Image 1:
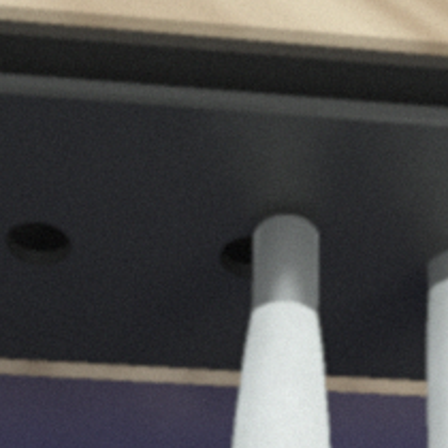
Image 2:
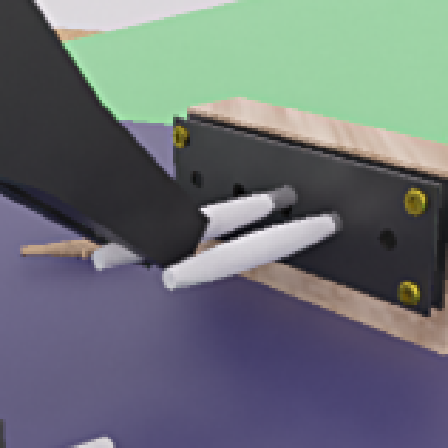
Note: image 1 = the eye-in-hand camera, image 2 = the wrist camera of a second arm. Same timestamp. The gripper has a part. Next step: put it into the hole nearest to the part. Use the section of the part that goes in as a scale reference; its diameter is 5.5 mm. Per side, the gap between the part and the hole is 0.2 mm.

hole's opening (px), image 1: (251, 257)
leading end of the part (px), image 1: (286, 234)
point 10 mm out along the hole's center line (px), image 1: (252, 345)
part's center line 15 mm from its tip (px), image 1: (283, 376)
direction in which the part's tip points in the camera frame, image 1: [0.01, -0.86, 0.51]
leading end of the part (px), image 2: (289, 195)
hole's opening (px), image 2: (284, 207)
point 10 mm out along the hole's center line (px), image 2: (260, 214)
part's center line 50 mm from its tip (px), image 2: (150, 242)
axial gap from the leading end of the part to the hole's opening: 0.8 mm
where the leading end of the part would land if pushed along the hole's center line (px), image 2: (291, 195)
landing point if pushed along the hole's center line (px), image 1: (286, 228)
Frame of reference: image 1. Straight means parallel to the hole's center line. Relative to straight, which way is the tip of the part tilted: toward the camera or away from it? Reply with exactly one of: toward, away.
toward
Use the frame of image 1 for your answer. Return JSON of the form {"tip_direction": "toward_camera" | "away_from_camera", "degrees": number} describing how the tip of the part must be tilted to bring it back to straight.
{"tip_direction": "away_from_camera", "degrees": 2}
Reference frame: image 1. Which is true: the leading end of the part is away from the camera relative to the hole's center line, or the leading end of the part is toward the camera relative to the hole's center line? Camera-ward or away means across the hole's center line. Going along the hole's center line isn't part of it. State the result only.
toward
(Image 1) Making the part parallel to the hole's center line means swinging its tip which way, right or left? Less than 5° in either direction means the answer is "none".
none
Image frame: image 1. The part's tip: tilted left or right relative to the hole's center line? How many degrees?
right, 2°
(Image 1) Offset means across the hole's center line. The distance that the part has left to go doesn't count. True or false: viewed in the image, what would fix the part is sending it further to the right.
False
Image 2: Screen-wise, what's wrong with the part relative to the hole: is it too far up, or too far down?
It's too far up on the screen.
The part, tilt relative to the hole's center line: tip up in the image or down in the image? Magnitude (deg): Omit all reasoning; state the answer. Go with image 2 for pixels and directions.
up, 1°
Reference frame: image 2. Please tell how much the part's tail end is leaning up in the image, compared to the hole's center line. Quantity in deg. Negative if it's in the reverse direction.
-1
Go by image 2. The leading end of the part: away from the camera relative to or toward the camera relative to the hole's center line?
toward
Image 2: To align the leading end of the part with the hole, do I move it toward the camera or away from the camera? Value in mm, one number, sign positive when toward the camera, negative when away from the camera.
-4.2
